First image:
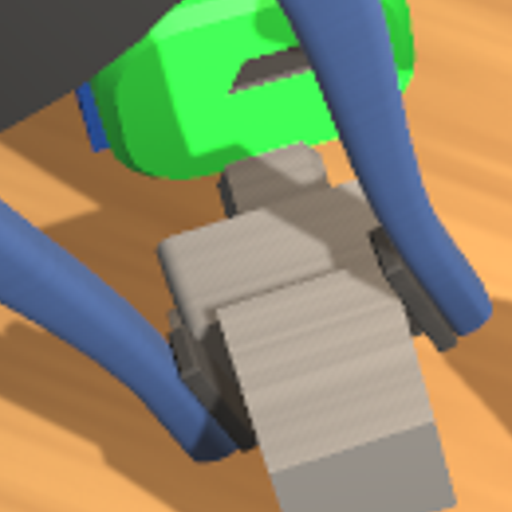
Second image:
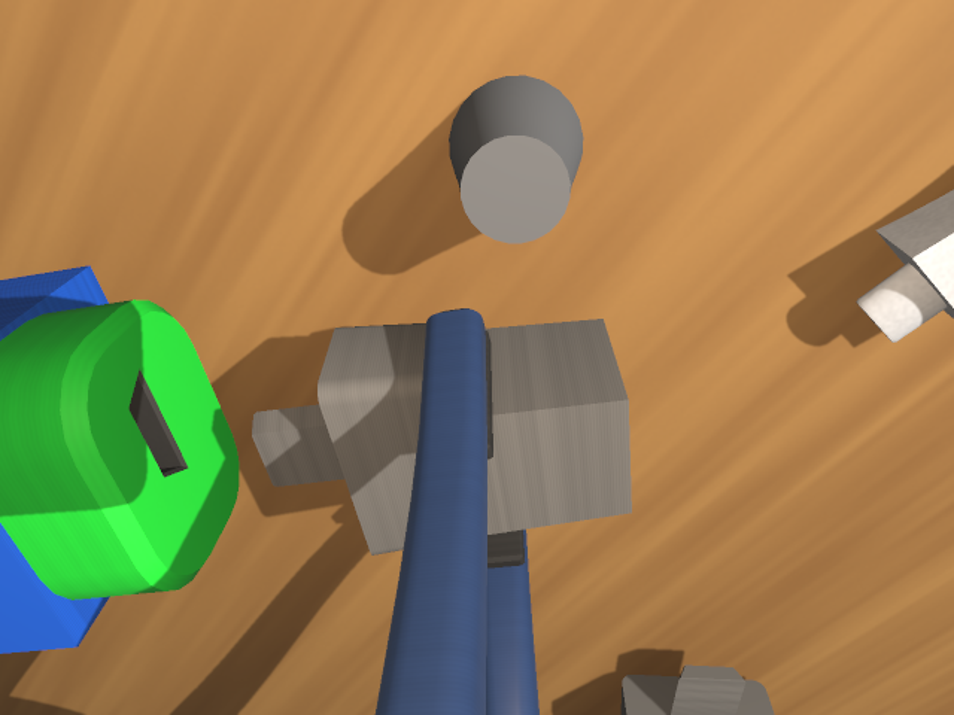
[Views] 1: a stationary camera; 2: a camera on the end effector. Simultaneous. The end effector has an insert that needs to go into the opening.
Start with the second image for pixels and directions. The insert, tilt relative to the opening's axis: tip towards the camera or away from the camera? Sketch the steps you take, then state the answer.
Tip at (265, 454)
30 mm back along its center line: (484, 428)
If it were straight, that would be at (482, 428)
The difference has a component of 1.9 px away from the camera
At about 1.07 px/mm, that's 1.9 / 1.07 = 1.8 mm
Its back end leans asin(1.8 / 30) = 3° that way, so its tip points towards the camera
Answer: Towards

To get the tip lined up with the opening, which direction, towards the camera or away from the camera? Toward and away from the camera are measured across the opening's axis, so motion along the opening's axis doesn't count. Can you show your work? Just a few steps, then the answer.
The second image: tip at (265, 454), opening at (156, 432)
The first image: tip at (265, 159), opening at (291, 62)
Let g be the gap along the axis, d the offset away from the second image's camera, and s the offset downward in the second image
s ≈ 4.8 mm
In the second image it looks 13.0 mm out along the axis: 0.84 g + 0.54 d - 0.02 s = 13.0
In the first image it looks -6.7 mm across the axis (right is positive): -0.66 d - 0.75 s = -6.7
Solving: g = 12.6 mm, d = 4.7 mm
Answer: Towards

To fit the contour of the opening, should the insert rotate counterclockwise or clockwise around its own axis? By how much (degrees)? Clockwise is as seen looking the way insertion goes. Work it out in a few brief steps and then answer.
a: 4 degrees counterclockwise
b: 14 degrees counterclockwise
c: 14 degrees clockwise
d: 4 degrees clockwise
Across its tip, its midline runs from (251, 421) to (277, 485)
Matched to the opening, that would run from (252, 419) to (277, 487)
So it's rolled about 4° counterclockwise
Answer: d

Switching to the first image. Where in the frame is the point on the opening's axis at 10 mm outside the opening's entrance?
(313, 121)

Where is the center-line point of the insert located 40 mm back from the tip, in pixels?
(348, 434)

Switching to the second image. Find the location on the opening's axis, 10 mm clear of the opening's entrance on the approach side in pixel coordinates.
(227, 423)

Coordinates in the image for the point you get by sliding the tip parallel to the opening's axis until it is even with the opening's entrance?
(179, 464)

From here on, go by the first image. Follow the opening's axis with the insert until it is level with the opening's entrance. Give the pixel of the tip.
(238, 84)
